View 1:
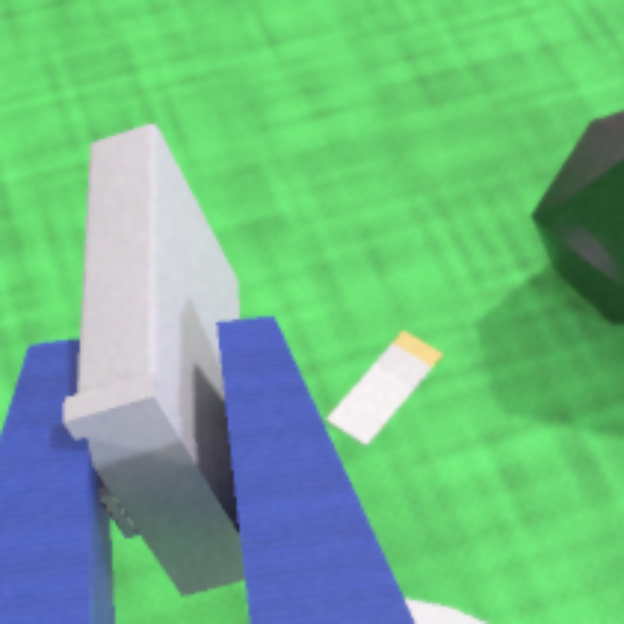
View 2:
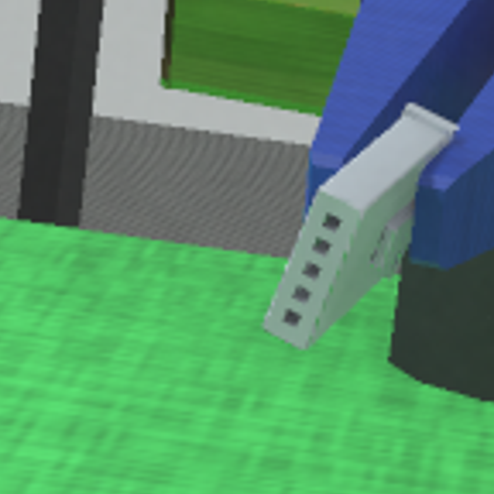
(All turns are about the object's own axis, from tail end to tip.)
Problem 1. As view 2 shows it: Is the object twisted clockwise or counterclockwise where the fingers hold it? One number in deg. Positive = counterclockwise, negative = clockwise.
-16
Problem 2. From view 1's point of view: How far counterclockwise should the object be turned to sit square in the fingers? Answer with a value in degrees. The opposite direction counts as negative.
-16
